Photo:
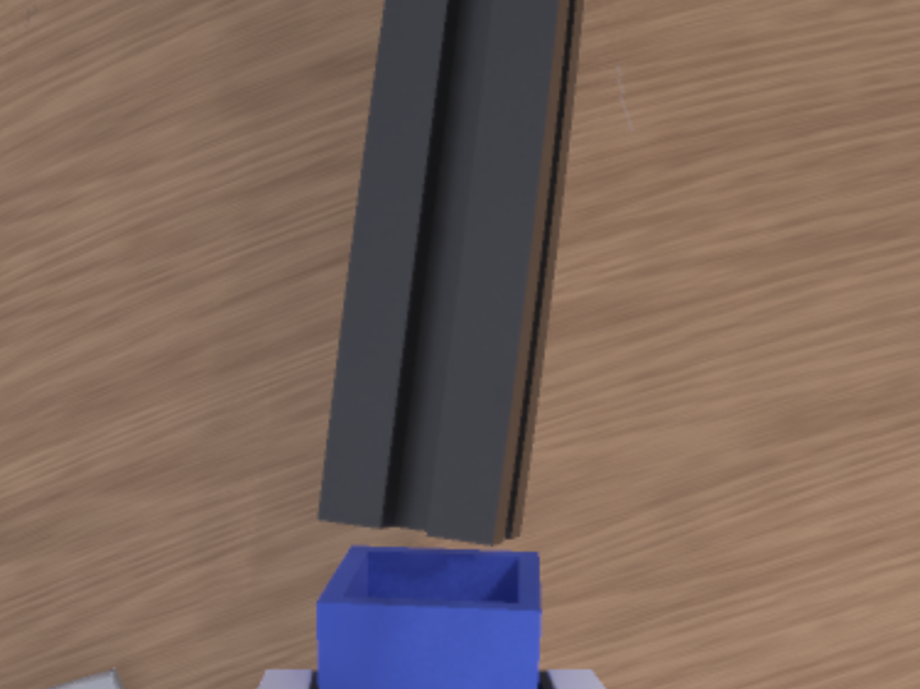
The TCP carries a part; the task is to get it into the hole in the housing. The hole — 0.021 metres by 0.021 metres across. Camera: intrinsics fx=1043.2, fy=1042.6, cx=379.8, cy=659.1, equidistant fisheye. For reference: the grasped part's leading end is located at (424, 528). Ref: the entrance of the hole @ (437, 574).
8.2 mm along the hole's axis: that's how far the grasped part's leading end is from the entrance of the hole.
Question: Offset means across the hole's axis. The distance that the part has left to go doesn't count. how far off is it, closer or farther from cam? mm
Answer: closer, 8 mm

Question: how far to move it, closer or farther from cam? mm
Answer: farther, 8 mm

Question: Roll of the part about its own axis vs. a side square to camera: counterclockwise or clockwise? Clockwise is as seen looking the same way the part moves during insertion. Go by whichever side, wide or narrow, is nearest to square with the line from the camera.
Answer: clockwise

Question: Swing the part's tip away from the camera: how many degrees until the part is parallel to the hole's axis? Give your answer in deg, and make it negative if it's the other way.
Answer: +9

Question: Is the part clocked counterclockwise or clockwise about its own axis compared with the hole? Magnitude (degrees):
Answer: clockwise, 9 deg

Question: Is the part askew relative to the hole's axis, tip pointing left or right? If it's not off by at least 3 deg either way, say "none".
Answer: left

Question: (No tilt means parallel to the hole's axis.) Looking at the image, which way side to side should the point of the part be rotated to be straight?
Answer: Right

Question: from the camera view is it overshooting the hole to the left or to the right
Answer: to the left

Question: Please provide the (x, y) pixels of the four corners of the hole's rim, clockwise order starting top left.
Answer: (367, 551), (519, 556), (518, 603), (342, 596)

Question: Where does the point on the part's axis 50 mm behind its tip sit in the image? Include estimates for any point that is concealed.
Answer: (476, 120)

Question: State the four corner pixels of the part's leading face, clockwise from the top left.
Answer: (317, 520), (369, 513), (520, 536), (492, 546)

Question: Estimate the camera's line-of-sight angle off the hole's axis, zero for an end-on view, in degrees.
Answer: 74 deg

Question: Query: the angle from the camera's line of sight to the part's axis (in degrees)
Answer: 85 deg

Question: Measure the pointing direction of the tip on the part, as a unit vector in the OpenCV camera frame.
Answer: [-0.12, 0.97, 0.21]

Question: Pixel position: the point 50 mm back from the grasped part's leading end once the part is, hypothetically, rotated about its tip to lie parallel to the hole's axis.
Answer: (425, 101)

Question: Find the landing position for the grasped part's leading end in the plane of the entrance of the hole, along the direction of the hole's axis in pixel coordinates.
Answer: (424, 593)

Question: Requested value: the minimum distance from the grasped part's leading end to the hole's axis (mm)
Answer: 8 mm
